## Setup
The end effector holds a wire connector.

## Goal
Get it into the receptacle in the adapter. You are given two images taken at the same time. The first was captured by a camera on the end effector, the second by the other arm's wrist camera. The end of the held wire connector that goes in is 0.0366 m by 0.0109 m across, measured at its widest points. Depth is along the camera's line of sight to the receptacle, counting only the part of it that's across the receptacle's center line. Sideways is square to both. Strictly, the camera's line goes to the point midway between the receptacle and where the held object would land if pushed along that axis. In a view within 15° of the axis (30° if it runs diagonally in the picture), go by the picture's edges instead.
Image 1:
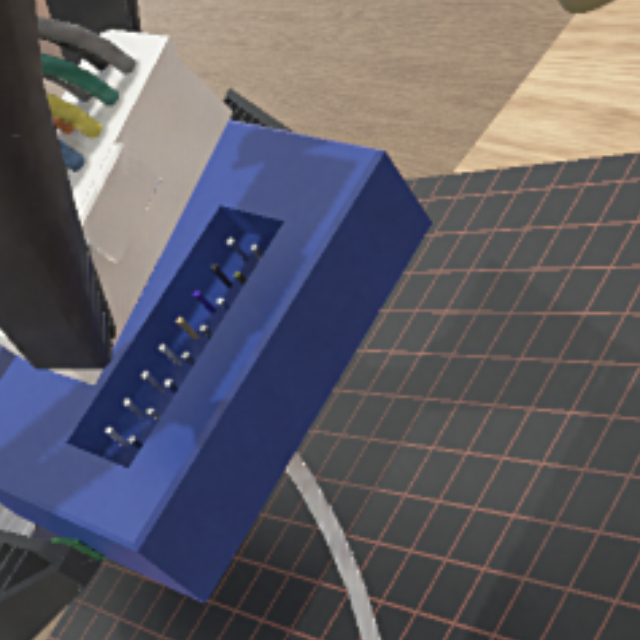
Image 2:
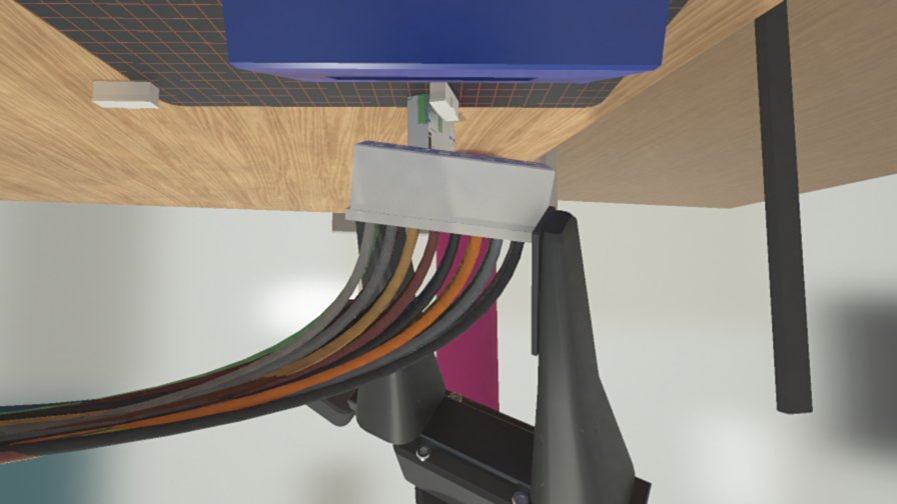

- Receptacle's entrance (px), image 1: (176, 331)
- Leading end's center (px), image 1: (134, 239)
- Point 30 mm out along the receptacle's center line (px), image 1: (31, 183)
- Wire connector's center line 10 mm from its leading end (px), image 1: (80, 196)
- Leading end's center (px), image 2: (455, 154)
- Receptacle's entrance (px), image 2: (432, 78)
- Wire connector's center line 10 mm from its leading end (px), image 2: (449, 205)
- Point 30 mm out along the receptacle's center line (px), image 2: (433, 236)
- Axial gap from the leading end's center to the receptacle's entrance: 14 mm
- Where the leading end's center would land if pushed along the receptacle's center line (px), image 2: (456, 78)
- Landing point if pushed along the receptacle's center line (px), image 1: (193, 302)
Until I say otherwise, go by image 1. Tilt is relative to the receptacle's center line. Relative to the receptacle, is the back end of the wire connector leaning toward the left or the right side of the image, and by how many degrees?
Toward the left side, 6 degrees
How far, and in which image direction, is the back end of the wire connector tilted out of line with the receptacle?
6° to the left
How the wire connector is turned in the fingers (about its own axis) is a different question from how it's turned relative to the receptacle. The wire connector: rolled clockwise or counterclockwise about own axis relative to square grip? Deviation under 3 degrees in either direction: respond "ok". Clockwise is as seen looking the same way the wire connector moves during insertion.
Clockwise
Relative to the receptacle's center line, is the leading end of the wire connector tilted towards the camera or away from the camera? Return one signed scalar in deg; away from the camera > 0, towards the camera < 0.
+2
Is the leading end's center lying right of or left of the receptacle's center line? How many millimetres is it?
4 mm right
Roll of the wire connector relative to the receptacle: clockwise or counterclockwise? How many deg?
2 degrees counterclockwise
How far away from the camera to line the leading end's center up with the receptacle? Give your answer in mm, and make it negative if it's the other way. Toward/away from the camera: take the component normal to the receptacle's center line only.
-2
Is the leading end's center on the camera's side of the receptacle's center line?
No
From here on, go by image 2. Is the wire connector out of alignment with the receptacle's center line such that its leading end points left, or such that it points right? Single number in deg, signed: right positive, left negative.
+7
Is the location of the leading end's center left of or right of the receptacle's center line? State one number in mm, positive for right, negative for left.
+4
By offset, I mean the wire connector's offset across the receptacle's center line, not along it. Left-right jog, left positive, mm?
4 mm
